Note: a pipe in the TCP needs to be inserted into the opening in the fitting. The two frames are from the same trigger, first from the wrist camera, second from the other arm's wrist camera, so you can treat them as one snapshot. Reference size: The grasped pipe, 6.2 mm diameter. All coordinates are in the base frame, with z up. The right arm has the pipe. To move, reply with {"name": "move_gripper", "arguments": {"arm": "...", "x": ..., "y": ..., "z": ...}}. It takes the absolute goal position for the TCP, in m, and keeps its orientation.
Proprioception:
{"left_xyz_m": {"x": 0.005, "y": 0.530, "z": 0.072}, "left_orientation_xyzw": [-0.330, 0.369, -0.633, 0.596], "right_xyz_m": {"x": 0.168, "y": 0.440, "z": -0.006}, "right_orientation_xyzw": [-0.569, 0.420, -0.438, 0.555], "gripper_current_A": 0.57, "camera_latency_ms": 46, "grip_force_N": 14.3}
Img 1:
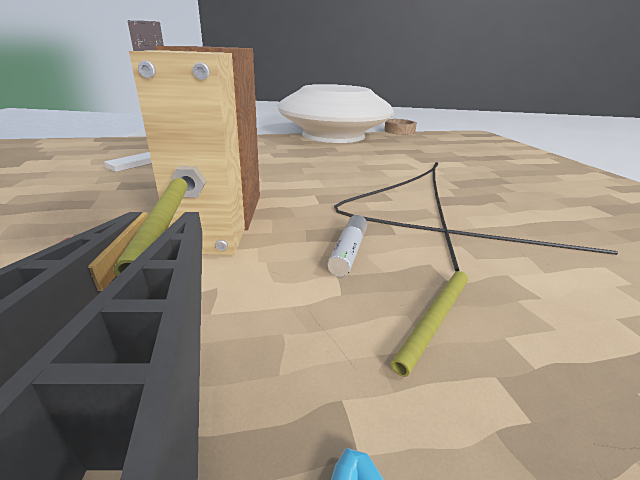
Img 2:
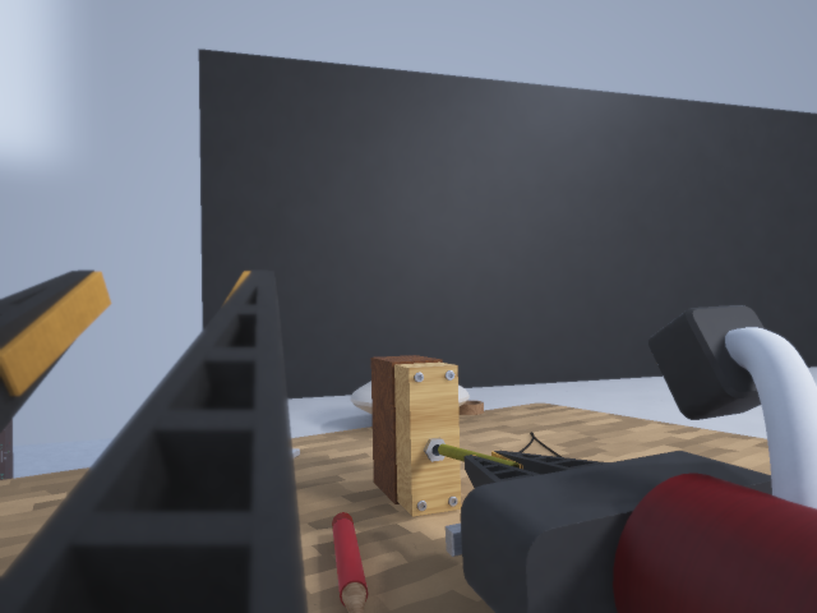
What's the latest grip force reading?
14.3 N
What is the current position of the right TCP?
{"x": 0.168, "y": 0.440, "z": -0.006}
